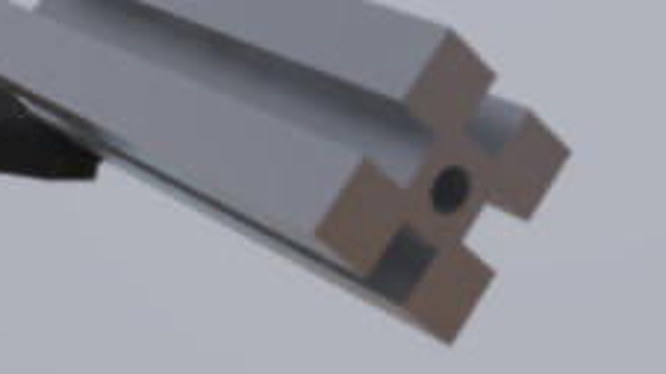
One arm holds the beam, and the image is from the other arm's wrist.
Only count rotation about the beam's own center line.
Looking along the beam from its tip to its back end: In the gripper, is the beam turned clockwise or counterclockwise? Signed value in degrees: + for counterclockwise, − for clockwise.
-29.7

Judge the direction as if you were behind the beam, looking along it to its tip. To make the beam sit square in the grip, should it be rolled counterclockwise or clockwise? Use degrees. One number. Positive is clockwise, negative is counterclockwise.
29.7
